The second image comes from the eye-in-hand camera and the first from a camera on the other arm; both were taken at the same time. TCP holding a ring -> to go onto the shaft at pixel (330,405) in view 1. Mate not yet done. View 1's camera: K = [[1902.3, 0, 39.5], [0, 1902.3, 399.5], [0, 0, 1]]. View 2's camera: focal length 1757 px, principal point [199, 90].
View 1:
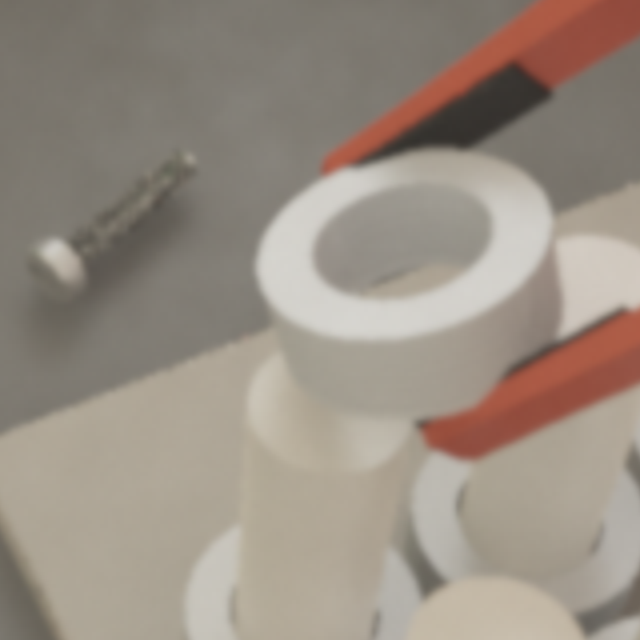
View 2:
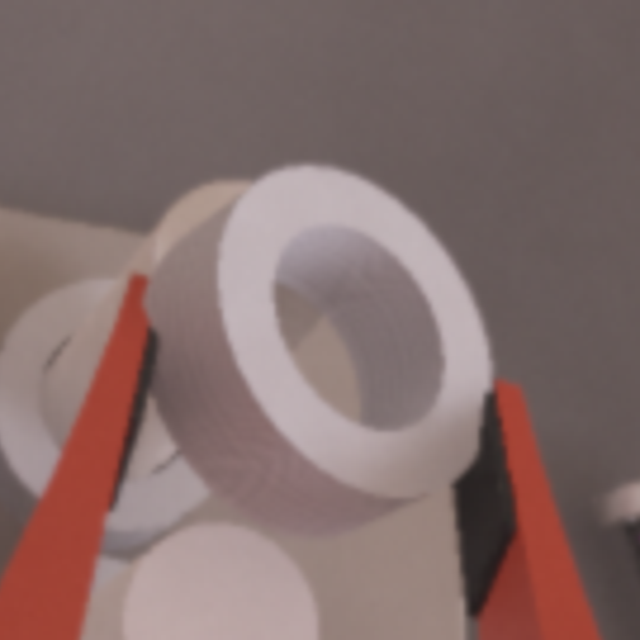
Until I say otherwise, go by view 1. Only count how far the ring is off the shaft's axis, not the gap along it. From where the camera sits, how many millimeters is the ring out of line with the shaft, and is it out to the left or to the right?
9 mm, to the right
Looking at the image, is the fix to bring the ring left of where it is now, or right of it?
The fix is to bring it left.
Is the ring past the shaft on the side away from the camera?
Yes
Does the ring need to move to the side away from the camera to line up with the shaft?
No
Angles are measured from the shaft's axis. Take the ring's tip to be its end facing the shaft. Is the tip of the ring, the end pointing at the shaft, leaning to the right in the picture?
Yes
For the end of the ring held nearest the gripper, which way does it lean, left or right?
left
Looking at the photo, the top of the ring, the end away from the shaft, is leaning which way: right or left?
left
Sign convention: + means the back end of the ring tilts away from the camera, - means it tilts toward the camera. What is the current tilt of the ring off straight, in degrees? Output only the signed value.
+10
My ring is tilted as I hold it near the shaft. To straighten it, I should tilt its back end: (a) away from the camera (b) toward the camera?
b
